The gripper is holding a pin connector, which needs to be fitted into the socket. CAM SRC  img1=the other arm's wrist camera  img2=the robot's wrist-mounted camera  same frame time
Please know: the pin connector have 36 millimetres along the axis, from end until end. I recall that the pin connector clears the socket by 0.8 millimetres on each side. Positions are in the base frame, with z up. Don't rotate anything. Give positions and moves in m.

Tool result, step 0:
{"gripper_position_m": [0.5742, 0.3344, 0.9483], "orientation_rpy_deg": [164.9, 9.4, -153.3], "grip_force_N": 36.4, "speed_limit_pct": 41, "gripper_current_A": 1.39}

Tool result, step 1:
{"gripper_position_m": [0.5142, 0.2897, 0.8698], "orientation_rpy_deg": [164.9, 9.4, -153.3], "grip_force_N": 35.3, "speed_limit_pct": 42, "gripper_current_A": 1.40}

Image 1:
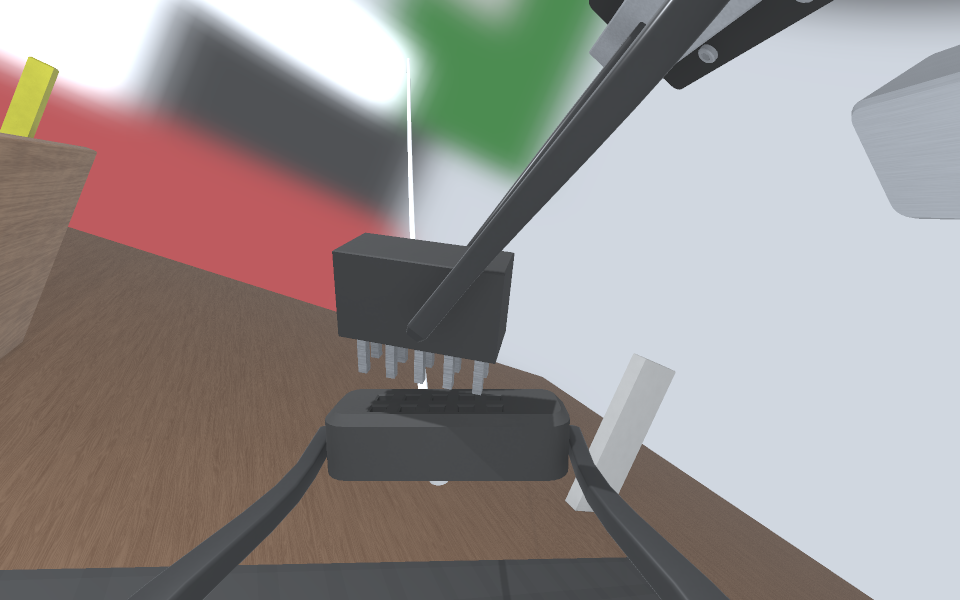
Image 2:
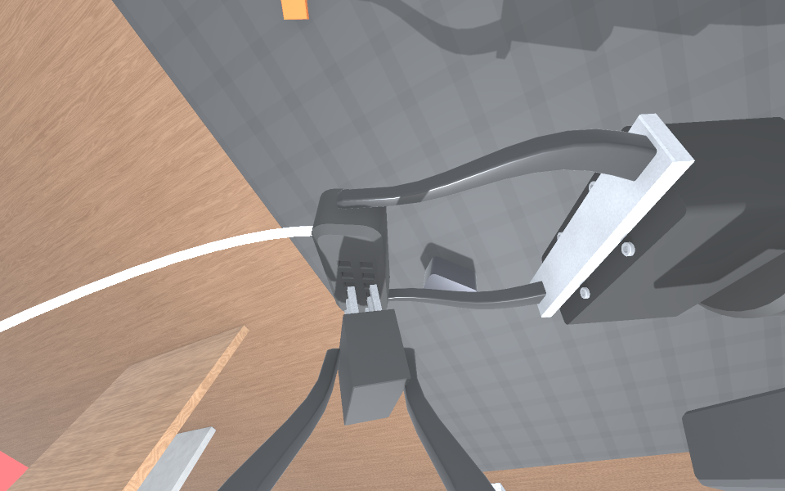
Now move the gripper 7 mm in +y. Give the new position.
[0.5142, 0.2967, 0.8698]
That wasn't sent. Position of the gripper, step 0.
[0.5742, 0.3344, 0.9483]
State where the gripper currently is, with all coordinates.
[0.5142, 0.2897, 0.8698]
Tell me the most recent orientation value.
[164.9, 9.4, -153.3]
